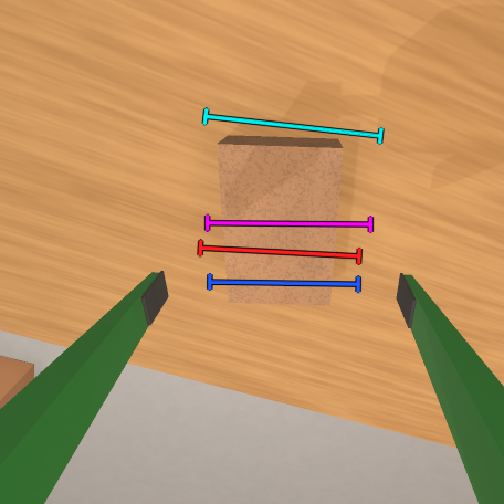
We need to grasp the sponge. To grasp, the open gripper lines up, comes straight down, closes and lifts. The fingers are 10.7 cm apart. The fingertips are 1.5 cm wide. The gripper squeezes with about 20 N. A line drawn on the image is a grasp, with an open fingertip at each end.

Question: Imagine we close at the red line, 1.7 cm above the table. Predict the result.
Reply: It's held firmly, and lifts cleanly.
